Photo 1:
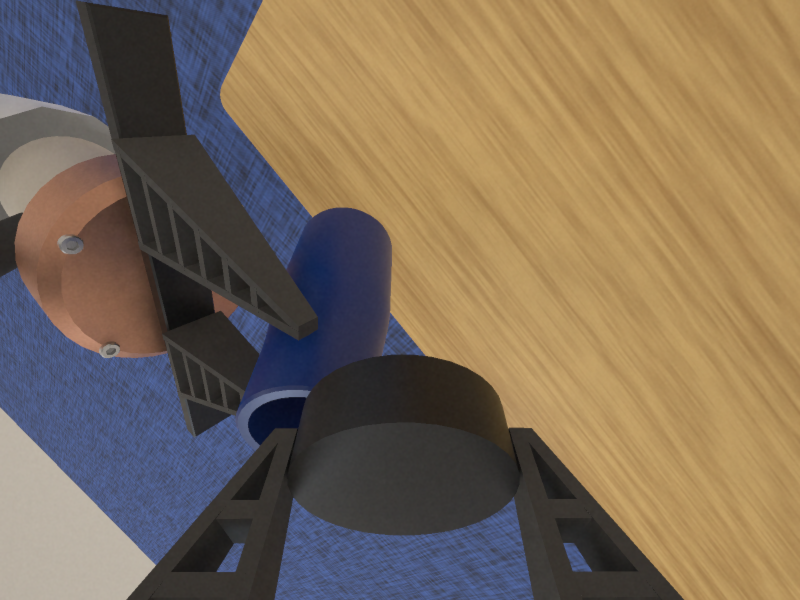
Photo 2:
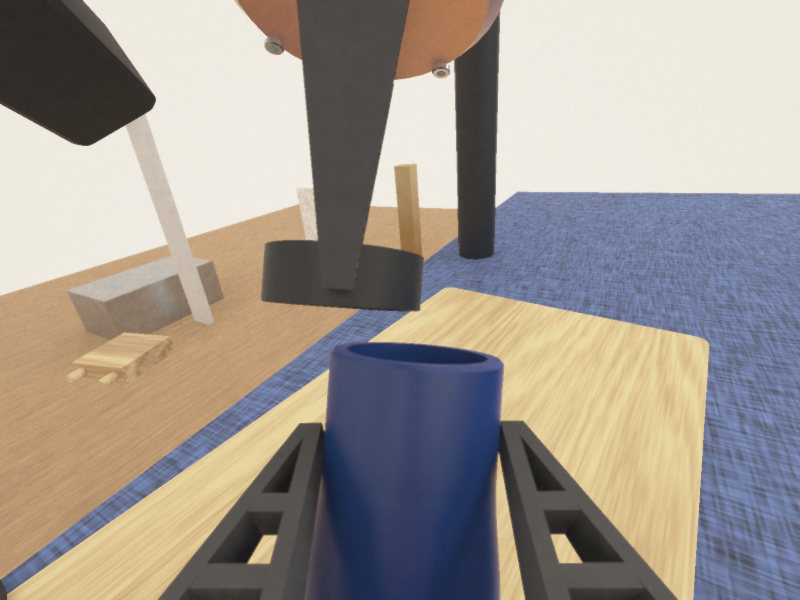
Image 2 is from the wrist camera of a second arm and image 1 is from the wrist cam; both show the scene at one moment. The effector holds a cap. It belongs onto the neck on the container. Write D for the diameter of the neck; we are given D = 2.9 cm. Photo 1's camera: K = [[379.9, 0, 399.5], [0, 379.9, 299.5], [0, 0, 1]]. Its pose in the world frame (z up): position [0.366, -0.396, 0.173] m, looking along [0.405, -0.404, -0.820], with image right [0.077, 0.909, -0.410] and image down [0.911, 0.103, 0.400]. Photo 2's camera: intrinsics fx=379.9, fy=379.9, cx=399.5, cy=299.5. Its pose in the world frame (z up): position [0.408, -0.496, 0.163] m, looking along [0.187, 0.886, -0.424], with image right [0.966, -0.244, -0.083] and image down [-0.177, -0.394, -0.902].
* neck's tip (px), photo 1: [306, 432]
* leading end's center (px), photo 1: [402, 421]
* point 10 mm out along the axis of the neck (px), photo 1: [296, 480]
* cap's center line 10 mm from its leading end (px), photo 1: [403, 479]
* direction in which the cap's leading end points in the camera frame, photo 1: [0.00, -0.62, 0.79]
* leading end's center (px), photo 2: [342, 306]
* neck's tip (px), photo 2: [416, 352]
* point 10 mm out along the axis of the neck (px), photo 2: [420, 293]
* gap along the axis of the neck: 7 mm
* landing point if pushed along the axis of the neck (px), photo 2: [340, 335]
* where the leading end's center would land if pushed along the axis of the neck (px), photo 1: [402, 390]
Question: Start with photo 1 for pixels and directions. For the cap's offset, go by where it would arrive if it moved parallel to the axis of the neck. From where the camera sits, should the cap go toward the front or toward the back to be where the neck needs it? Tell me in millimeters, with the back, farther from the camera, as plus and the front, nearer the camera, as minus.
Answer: +16 mm
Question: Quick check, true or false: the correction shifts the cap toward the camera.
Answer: False
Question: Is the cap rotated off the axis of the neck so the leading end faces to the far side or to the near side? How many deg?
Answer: 0 degrees
